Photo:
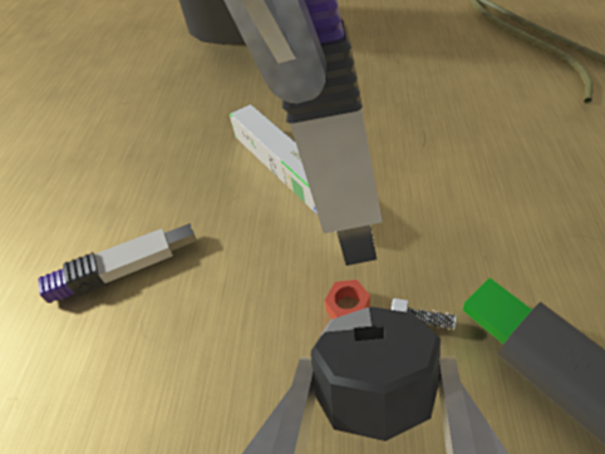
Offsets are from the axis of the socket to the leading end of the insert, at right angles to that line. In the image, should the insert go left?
No
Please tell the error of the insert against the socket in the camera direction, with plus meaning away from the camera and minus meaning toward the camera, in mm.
+2.8 mm
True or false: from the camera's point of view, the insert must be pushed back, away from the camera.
False
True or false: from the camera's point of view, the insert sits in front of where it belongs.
False
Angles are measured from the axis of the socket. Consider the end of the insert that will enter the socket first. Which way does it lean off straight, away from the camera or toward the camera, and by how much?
Away from the camera, 20°
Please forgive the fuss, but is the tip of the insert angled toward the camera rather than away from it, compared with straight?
No
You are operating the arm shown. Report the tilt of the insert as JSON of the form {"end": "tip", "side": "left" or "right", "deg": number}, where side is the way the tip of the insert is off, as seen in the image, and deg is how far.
{"end": "tip", "side": "right", "deg": 8}
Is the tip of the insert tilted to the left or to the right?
The tip is tilted to the right.
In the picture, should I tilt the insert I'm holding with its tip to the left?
Yes
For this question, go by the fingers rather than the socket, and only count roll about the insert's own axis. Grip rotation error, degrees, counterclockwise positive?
+6°
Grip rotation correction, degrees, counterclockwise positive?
-6°
